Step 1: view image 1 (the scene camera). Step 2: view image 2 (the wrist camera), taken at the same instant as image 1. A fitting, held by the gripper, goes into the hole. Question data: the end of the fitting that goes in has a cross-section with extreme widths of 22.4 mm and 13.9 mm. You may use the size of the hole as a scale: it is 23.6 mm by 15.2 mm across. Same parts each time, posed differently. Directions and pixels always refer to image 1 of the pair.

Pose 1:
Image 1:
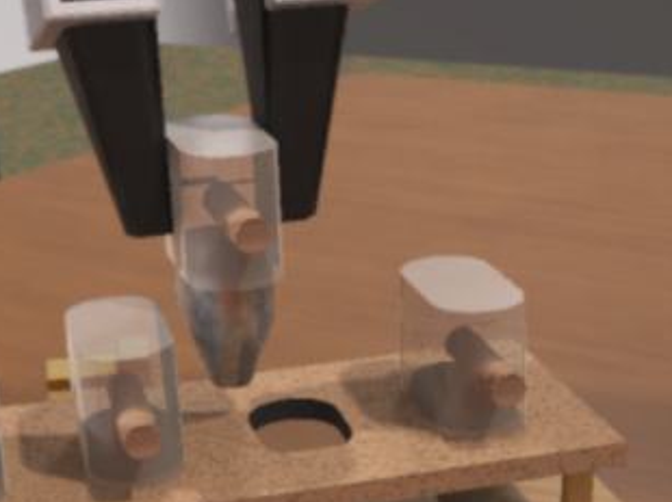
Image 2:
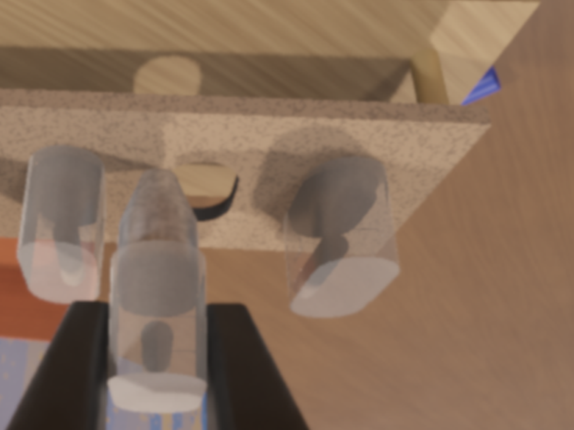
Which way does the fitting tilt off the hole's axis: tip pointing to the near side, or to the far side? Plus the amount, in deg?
0 degrees

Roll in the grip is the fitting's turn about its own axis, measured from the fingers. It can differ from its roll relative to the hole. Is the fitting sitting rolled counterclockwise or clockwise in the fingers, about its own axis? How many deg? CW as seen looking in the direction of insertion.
0 degrees

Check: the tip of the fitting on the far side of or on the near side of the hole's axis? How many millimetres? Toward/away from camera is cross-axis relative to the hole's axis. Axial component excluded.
9.7 mm to the far side

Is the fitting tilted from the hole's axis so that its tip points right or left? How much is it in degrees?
2 degrees left

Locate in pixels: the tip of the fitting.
(229, 376)

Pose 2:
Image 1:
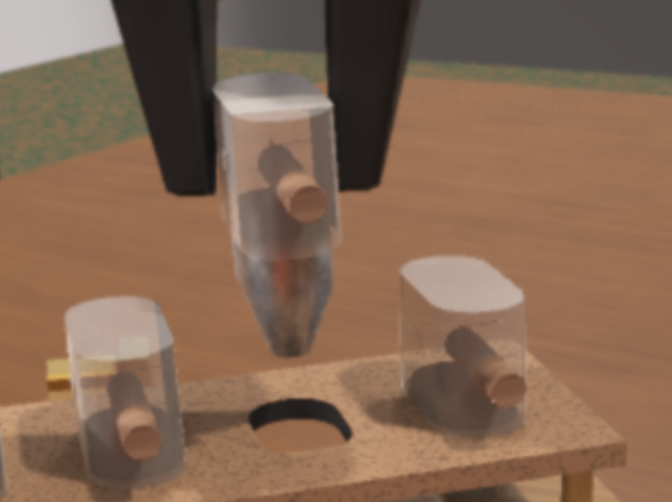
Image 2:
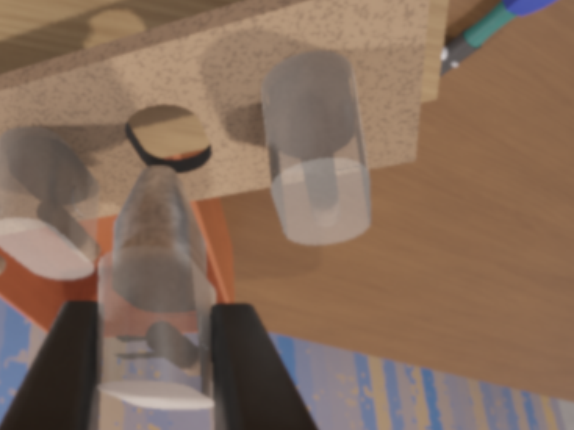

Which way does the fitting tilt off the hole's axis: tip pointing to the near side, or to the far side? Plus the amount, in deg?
3 degrees to the far side

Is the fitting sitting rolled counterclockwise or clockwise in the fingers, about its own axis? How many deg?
19 degrees counterclockwise

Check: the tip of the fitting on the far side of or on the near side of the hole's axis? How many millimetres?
4.9 mm to the far side

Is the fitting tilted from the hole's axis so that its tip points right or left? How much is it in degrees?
0 degrees

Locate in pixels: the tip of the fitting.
(288, 344)

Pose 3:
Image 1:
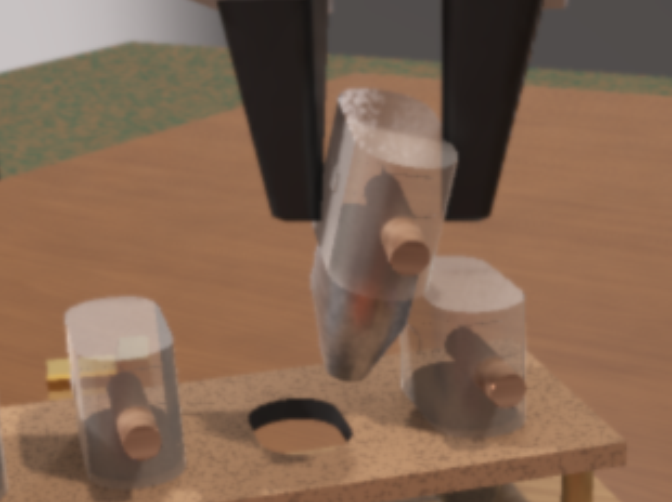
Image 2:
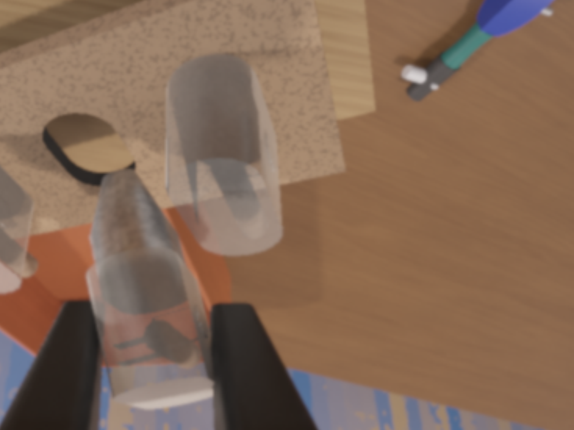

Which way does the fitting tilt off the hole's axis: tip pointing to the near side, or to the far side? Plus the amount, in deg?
9 degrees to the far side

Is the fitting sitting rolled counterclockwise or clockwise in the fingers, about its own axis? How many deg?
16 degrees counterclockwise

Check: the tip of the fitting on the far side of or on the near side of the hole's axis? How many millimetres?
1.7 mm to the far side

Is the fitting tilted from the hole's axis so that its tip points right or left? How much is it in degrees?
13 degrees left

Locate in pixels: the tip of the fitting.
(343, 364)

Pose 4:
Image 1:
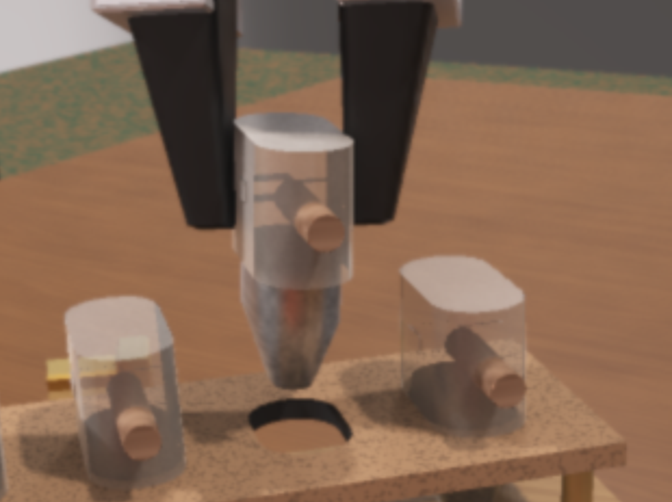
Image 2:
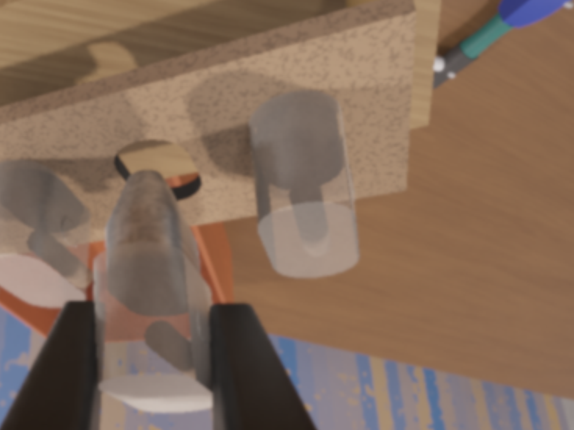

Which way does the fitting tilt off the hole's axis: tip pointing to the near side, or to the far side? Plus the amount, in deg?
1 degree to the near side

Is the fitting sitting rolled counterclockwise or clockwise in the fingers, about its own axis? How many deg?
20 degrees counterclockwise

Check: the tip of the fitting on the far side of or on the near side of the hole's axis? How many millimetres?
5.6 mm to the far side

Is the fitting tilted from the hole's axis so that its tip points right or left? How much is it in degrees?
4 degrees left

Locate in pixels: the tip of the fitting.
(289, 378)

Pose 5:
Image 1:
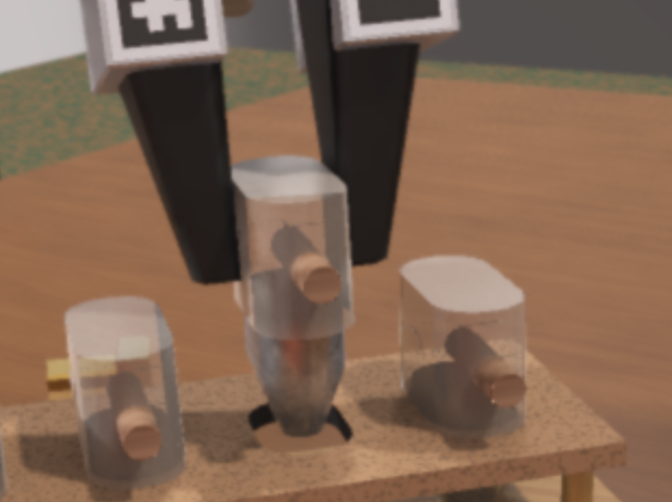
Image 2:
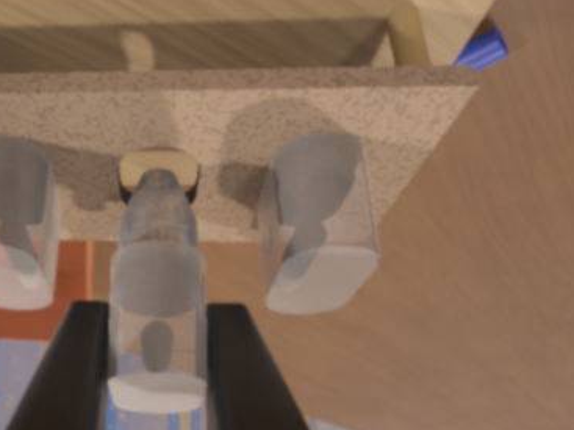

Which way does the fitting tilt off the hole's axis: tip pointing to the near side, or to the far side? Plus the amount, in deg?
0 degrees

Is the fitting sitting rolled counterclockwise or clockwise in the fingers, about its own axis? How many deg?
0 degrees

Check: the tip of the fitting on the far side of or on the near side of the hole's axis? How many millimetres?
0.0 mm

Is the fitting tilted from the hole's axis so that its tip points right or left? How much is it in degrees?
0 degrees

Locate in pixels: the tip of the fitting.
(299, 424)
